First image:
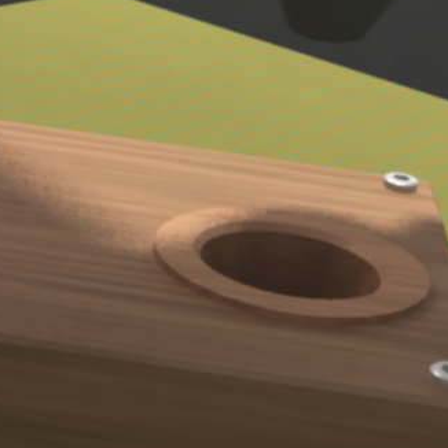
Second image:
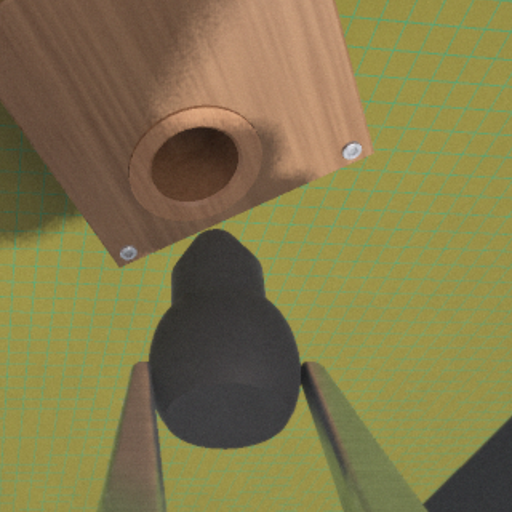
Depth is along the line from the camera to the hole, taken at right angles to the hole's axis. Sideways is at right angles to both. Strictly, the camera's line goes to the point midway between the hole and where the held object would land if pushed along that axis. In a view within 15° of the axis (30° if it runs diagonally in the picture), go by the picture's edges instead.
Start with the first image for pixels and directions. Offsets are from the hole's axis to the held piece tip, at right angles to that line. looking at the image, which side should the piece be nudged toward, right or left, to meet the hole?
right
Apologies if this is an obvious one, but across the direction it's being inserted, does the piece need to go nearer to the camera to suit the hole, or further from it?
further
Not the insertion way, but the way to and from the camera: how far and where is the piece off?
1.0 mm too close to the camera
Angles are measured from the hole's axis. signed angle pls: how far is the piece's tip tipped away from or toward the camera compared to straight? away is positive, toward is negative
+9°
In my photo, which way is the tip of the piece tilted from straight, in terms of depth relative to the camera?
Away from the camera
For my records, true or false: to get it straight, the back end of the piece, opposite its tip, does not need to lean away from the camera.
False
